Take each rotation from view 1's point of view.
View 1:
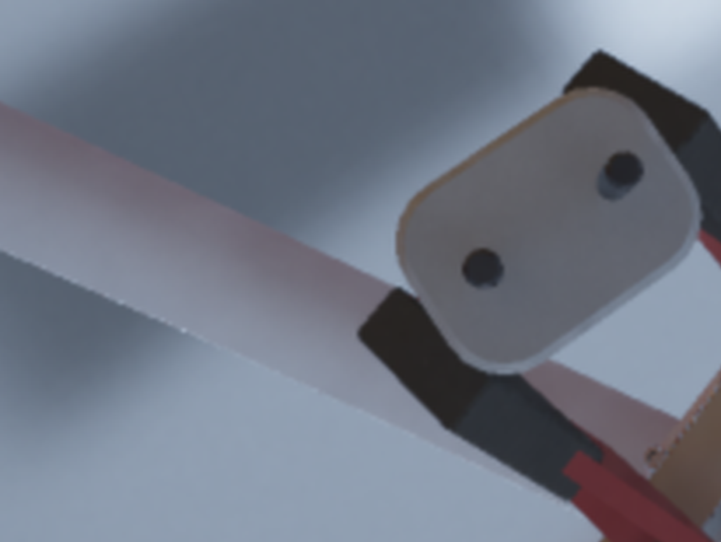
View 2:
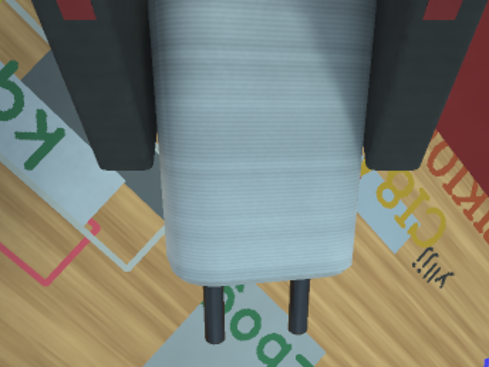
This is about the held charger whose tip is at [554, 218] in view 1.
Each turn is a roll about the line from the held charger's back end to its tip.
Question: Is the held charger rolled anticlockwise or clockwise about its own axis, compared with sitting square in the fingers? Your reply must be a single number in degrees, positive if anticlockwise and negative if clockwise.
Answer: -16
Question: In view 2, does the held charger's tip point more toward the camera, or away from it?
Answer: Away
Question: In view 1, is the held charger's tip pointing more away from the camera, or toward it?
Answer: Toward
